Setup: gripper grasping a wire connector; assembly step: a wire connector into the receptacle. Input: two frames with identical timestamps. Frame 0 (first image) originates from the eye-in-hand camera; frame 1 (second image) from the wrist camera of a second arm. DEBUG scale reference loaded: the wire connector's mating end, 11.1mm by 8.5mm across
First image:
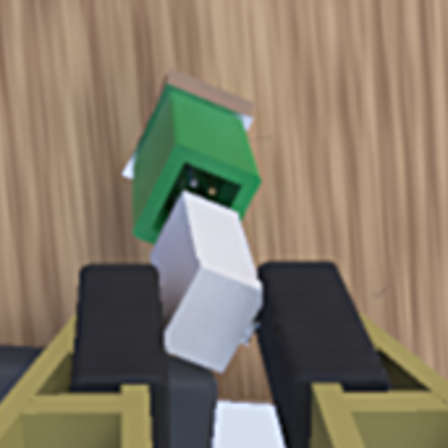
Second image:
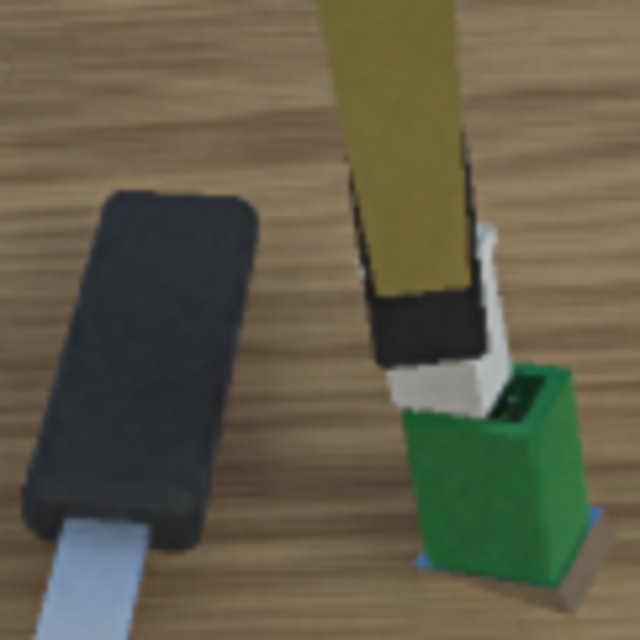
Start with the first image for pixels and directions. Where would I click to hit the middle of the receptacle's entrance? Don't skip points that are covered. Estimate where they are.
[196, 207]

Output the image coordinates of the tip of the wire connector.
[193, 232]

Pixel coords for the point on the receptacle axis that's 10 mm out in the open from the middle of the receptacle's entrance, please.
[201, 243]

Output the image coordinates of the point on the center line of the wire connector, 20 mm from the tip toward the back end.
[211, 317]

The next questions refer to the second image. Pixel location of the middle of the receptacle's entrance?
[486, 394]

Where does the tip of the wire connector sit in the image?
[453, 391]

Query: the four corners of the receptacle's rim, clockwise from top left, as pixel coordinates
[452, 365], [548, 377], [521, 423], [423, 411]

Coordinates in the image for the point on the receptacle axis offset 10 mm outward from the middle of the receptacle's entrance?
[475, 321]

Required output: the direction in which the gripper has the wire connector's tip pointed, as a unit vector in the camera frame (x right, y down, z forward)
[0.24, 0.80, 0.55]

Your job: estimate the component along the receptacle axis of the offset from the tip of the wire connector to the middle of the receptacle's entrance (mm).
0.7 mm

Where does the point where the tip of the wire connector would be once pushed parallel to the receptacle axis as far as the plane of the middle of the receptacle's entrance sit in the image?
[453, 395]

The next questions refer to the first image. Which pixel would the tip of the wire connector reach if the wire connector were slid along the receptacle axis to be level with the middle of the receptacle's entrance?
[192, 230]

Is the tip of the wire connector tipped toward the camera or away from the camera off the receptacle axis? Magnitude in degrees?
toward, 2 degrees

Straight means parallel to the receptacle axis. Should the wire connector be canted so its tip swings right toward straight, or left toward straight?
Right

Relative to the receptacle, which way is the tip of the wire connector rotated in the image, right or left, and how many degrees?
Left, 2 degrees

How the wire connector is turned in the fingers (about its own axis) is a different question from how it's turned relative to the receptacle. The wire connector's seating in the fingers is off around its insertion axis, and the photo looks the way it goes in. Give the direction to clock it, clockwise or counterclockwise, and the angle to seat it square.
counterclockwise, 26°

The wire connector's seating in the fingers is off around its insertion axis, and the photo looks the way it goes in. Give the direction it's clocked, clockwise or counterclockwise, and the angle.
clockwise, 26°

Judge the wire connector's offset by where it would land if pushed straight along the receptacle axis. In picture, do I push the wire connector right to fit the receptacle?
Yes

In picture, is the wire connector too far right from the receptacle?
No

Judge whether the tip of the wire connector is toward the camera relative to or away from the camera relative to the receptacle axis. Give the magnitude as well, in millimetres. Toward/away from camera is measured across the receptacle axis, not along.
away, 3.6 mm

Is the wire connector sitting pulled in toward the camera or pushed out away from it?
Pushed out away from the camera, 3.6 mm.

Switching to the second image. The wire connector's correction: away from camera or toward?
Toward the camera.

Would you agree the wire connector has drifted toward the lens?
No
